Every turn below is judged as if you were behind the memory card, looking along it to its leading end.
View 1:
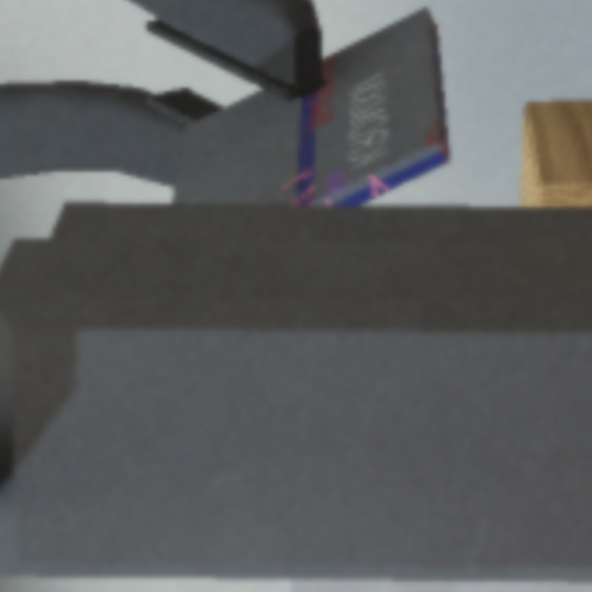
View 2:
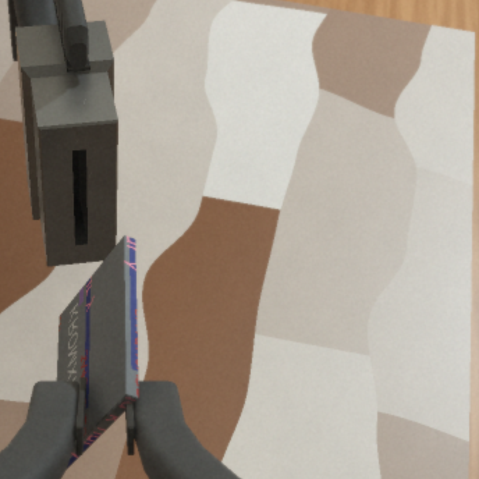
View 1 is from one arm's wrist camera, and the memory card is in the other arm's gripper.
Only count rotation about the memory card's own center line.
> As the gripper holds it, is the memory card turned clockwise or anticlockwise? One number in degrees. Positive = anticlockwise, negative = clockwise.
-28
